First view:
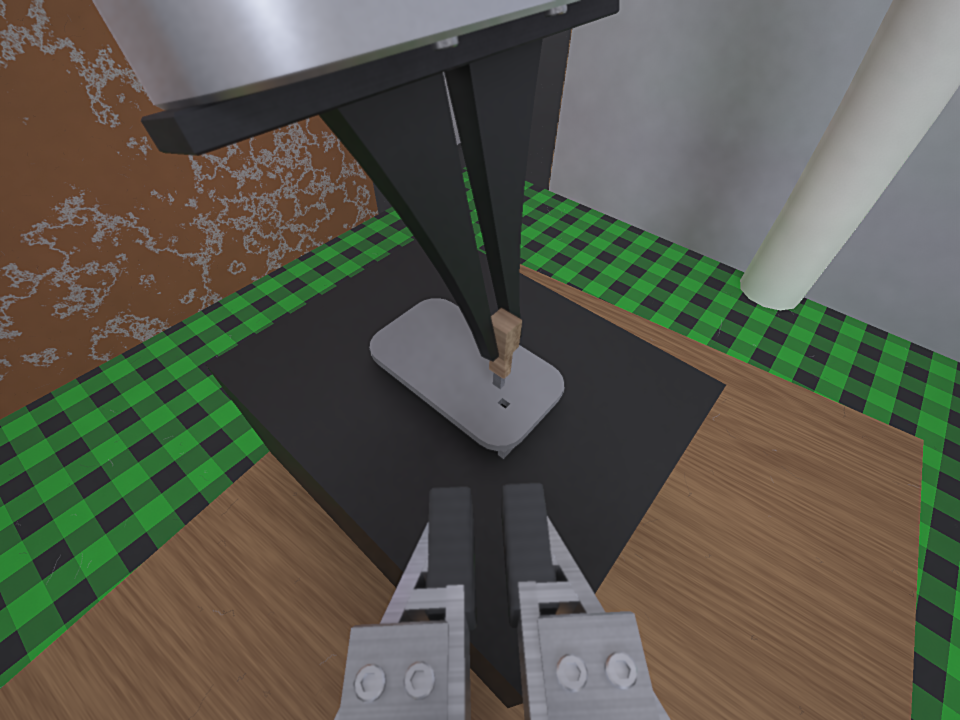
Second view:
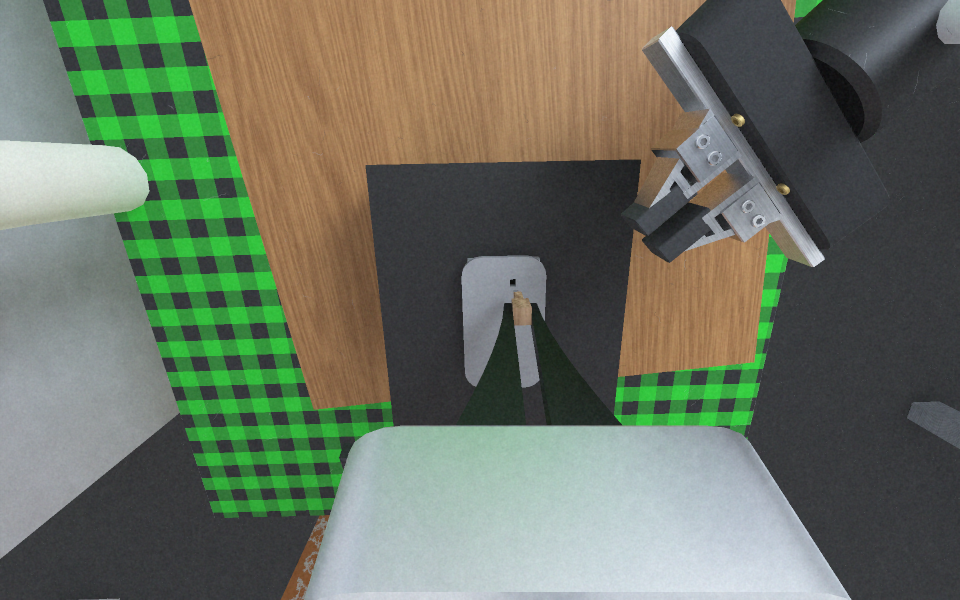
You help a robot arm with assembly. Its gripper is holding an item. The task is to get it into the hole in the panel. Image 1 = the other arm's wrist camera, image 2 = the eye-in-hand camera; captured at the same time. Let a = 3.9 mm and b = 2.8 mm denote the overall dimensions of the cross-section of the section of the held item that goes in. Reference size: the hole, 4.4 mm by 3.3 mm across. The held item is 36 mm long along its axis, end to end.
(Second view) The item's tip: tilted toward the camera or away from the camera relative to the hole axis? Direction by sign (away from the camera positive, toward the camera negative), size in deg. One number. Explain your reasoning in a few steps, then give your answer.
If it were straight, the item would be seen about 19° from end-on
It's seen about 19° from end-on
Its tail end leans 19 - 19 = 0°
Answer: 0
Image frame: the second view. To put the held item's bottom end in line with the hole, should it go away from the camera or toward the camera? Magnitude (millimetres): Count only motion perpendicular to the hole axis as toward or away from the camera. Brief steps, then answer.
The second view: tip at [516, 293], hole at [513, 282]
The first view: tip at [498, 384], hole at [503, 403]
Let g be the gap along the axis, d the offset away from the second view's camera, and s the offset to the right in the second view
s ≈ 0.0 mm
In the second view it looks 6.1 mm out along the axis: 0.29 g + 0.96 d = 6.1
In the first view it looks 7.0 mm out along the axis: 0.56 g + 0.26 d - 0.78 s = 7.0
Solving: g = 11.1 mm, d = 3.0 mm
Answer: toward, 3.0 mm
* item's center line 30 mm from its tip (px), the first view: [502, 333]
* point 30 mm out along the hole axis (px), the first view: [508, 356]
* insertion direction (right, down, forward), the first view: [-0.02, 0.64, 0.77]
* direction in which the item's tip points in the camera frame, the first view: [-0.02, 0.64, 0.77]
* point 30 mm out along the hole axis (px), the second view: [517, 299]
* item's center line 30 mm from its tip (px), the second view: [521, 312]
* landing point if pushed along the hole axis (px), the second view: [514, 287]
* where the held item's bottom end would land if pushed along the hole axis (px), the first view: [497, 400]
